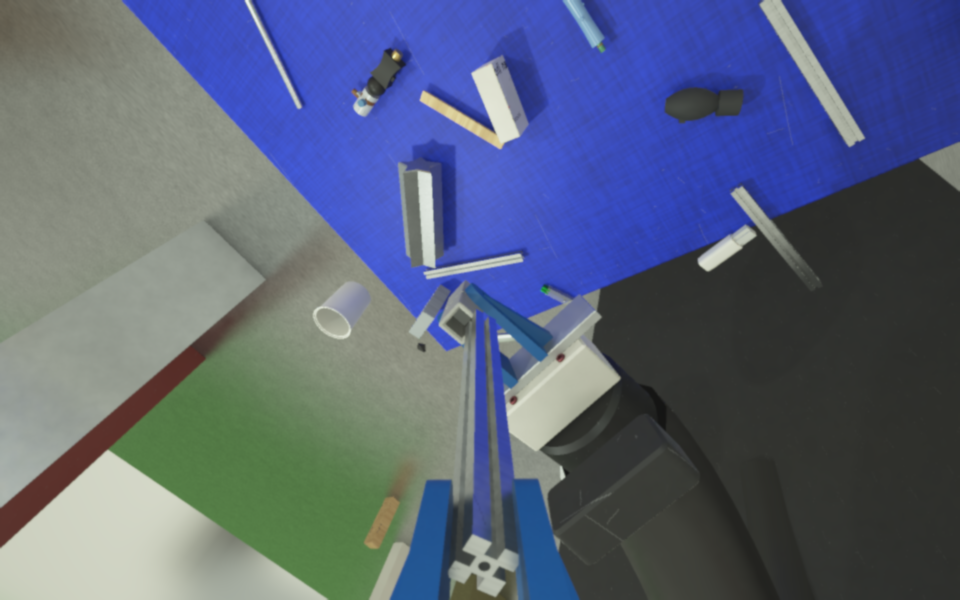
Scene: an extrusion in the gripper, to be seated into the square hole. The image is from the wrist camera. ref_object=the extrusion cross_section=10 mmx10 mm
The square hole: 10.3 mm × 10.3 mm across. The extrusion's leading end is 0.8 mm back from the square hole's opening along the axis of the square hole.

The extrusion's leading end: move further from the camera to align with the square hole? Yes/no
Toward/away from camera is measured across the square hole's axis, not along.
Yes
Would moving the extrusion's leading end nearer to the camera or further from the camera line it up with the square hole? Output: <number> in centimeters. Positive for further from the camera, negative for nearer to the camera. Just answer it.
0.19
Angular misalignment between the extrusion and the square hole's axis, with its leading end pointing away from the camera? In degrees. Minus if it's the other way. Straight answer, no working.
-1.4
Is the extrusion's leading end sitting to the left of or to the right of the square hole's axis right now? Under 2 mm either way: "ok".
Right
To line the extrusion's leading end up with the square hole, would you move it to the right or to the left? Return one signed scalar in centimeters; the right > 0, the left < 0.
-0.89
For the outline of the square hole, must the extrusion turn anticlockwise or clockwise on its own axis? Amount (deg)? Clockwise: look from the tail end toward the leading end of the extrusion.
13.0 deg clockwise
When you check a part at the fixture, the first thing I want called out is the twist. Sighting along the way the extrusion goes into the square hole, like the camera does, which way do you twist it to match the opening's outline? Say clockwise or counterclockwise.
clockwise
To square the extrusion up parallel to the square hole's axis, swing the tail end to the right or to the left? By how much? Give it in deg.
1.9 deg left
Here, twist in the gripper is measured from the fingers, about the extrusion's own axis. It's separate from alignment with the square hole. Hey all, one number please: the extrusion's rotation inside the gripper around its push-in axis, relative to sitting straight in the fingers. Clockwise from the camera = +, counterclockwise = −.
29.3°
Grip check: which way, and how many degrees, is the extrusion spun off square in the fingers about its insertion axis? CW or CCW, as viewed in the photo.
CW 29.3°
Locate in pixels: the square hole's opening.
[460, 323]
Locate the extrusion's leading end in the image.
[480, 323]
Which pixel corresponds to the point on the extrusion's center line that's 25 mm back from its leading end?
[480, 344]
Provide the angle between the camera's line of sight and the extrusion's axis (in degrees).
19.0
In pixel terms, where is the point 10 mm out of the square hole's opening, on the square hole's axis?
[459, 330]
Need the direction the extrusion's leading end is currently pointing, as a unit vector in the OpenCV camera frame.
[0.00, -0.28, 0.96]
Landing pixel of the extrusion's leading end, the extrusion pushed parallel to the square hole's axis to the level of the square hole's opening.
[480, 322]
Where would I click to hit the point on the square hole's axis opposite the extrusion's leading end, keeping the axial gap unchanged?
[460, 324]
